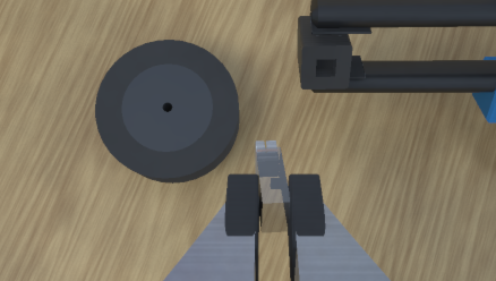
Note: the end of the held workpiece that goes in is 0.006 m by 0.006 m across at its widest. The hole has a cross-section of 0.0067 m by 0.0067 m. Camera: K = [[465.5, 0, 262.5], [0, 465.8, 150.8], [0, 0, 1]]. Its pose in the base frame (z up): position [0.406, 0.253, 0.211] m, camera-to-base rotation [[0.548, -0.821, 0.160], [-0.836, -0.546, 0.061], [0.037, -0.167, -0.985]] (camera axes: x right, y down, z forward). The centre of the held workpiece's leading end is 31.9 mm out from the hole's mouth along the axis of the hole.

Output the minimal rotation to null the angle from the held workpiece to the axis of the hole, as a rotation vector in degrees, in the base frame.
[-3, -2, -4]

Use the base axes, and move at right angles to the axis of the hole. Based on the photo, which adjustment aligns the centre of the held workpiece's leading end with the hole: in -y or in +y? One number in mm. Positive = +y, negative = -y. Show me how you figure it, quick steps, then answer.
Move right ≈ 21.7 mm, along [0.61, -0.78, 0.14]
Move away from the camera ≈ -6.2 mm, along [-0.45, -0.49, -0.75]
y: 21.7 × -0.78 + -6.2 × -0.49 = -13.9 mm
Answer: -13.9

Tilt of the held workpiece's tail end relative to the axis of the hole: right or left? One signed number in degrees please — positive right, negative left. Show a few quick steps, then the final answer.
Tip at (265, 148)
20 mm back along its center line: (272, 195)
If it were straight, that would be at (265, 196)
The difference has a component of 6.7 px right
At about 3.73 px/mm, that's 6.7 / 3.73 = 1.8 mm
Its tail end leans asin(1.8 / 20) = 5° that way, so its tip points left
Answer: +5

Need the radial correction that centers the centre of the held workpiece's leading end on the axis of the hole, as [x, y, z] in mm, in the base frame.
[16.1, -13.9, 7.6]

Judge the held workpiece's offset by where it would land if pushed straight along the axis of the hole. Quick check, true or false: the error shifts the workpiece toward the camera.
False

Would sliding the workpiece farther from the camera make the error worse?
Yes

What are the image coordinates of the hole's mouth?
(326, 68)

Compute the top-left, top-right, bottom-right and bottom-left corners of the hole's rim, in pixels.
(316, 59), (336, 59), (335, 76), (315, 77)

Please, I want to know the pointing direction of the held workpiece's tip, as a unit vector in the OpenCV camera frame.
[-0.09, -0.64, 0.76]

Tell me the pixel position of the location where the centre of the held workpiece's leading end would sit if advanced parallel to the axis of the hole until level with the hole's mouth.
(264, 90)
